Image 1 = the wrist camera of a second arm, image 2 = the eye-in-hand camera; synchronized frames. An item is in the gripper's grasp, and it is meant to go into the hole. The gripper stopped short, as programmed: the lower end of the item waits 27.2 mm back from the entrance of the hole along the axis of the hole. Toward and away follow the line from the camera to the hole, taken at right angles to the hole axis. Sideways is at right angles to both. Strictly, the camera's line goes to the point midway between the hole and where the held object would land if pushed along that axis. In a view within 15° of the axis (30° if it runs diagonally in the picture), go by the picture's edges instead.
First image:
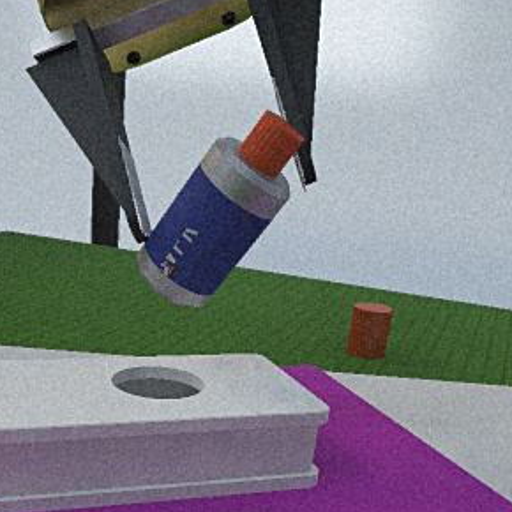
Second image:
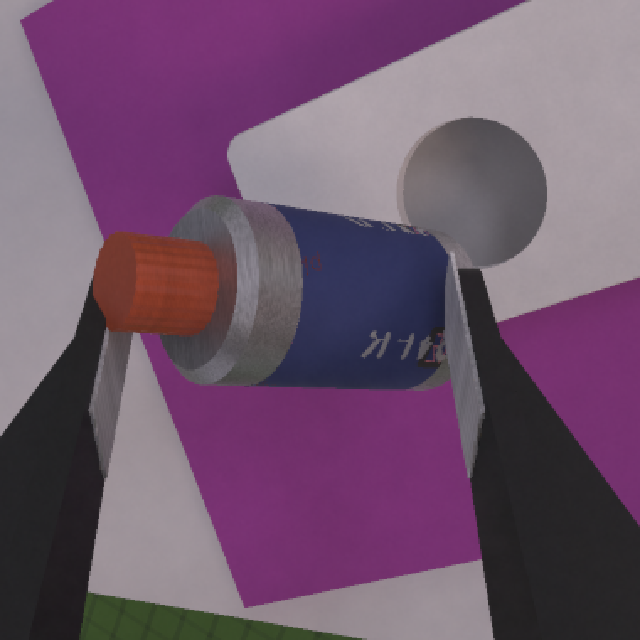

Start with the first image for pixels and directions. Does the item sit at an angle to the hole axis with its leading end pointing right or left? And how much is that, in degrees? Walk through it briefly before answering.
Leading end at (169, 281)
50 mm back along its center line: (269, 146)
If it were straight, that would be at (181, 108)
The difference has a component of 88.7 px right
At about 3.57 px/mm, that's 88.7 / 3.57 = 24.8 mm
Its tail end leans asin(24.8 / 50) = 30° that way, so its leading end points left
=> Left, 30°
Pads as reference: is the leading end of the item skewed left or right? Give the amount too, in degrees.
Left, 54°
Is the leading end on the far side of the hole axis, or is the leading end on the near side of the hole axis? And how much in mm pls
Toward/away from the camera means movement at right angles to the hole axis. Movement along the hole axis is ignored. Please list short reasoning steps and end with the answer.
The first image: leading end at (169, 281), hole at (158, 381)
The second image: leading end at (429, 310), hole at (469, 194)
Let g be the gap along the axis, d the offset away from the first image's camera, and s the offset to the right in the first image
s ≈ 1.1 mm
In the first image it looks 31.3 mm out along the axis: 0.94 g + 0.34 d = 31.3
In the second image it looks 15.5 mm across the axis (down is positive): 0.95 d - 0.3 s = 15.5
Solving: g = 27.3 mm, d = 16.7 mm
=> Far side, 16.7 mm
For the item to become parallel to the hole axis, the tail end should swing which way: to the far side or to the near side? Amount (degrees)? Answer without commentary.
Far side, 16°
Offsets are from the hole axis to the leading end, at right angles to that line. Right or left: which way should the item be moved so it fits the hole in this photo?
left
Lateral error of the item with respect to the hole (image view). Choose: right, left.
Right
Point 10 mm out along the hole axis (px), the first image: (160, 350)
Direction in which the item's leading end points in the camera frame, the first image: [-0.54, 0.65, 0.53]
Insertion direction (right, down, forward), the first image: [-0.07, 0.92, 0.38]
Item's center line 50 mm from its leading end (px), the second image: (160, 285)
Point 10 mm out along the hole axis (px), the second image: (456, 199)
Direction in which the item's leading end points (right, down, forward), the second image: [0.81, 0.09, 0.58]
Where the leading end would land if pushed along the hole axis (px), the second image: (468, 282)
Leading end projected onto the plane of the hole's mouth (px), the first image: (163, 364)
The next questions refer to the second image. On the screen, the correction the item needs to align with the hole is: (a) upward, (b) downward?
(a) upward
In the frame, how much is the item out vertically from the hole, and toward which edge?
14.4 mm, toward the bottom edge
